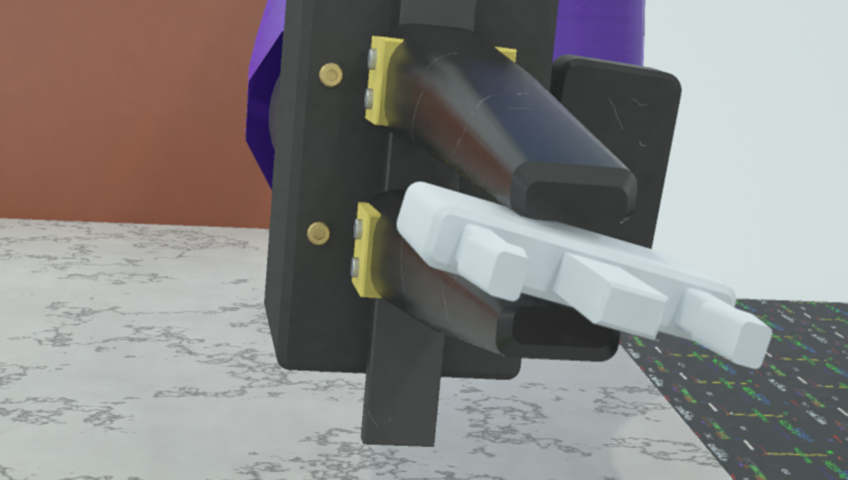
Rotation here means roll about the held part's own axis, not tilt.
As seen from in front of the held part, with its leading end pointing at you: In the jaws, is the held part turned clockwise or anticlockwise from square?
Clockwise

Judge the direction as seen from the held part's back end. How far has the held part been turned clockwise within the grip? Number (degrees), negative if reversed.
-12

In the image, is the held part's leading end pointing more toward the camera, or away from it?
Toward
